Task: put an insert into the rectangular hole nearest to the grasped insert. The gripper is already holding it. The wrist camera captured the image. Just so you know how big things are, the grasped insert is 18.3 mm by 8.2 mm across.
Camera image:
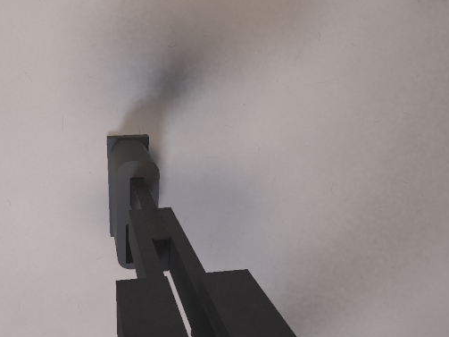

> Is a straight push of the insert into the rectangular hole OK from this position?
Yes. It's lined up and straight, so guide it straight in.
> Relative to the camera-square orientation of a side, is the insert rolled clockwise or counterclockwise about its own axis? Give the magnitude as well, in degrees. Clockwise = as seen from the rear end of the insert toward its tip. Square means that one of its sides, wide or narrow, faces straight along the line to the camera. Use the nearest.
19° clockwise
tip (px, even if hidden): [137, 191]
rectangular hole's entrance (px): [137, 191]
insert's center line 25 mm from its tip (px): [144, 212]
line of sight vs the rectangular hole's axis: 28°
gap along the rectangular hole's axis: 0 mm
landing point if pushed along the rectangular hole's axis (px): [137, 191]
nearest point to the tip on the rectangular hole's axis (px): [137, 191]
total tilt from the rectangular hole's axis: 0°
